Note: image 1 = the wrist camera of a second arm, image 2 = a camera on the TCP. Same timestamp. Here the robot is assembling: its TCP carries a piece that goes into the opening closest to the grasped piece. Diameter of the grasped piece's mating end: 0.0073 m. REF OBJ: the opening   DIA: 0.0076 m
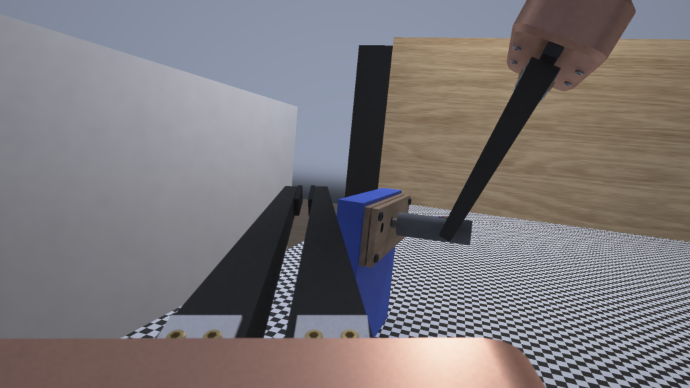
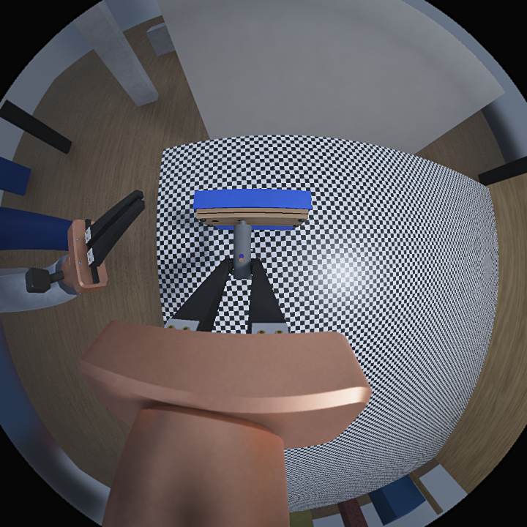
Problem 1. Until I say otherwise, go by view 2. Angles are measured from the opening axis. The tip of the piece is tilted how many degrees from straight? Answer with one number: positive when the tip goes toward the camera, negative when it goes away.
-2.0°
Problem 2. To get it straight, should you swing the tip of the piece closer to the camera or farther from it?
closer
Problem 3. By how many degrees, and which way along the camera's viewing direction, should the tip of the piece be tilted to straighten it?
2.0° toward the camera
